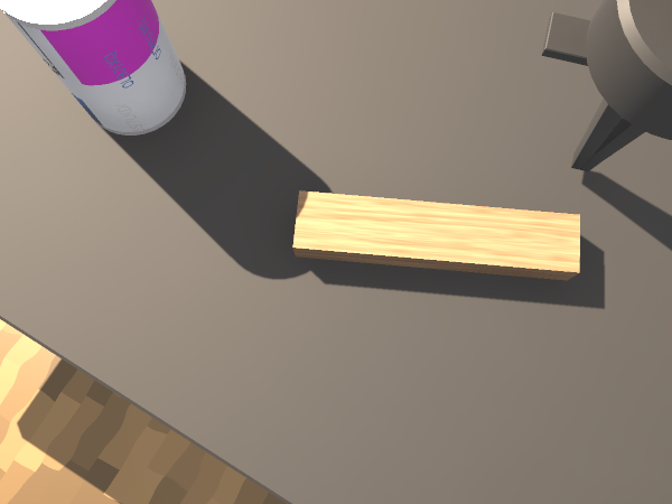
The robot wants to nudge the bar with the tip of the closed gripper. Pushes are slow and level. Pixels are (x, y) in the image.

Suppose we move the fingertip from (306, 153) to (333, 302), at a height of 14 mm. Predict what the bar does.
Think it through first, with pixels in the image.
In the image, it goes mostly down.
The center of mass is at (434, 236).
The push's line passes left of the center of mass.
Pushing down, left of the center of mass, turns it counterclockwise.
Answer: It slides, and turns counterclockwise by about 40° (seen from above).
